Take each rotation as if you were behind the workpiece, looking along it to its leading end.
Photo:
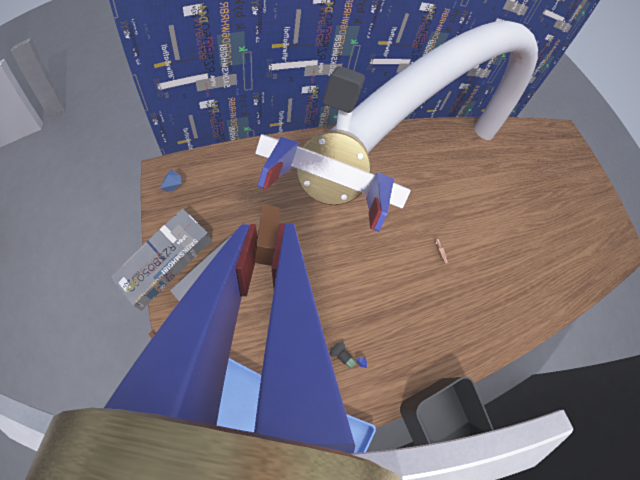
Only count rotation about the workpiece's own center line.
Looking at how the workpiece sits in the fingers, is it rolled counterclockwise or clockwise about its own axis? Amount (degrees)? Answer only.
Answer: 15.6° clockwise
